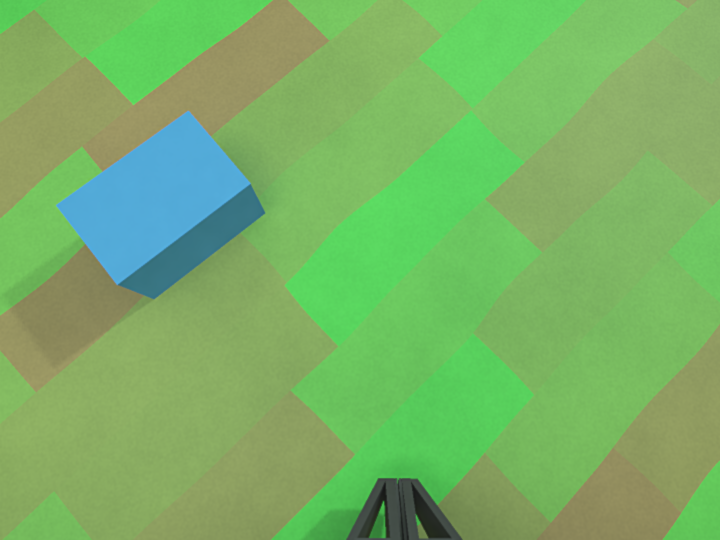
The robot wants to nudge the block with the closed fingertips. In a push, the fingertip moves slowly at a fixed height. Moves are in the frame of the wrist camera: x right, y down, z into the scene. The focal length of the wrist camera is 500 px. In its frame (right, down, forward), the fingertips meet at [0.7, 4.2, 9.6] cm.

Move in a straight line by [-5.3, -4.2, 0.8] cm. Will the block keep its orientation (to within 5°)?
No

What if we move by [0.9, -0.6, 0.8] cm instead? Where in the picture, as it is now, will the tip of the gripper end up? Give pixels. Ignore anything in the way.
[436, 444]

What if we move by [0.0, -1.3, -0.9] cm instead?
[400, 434]
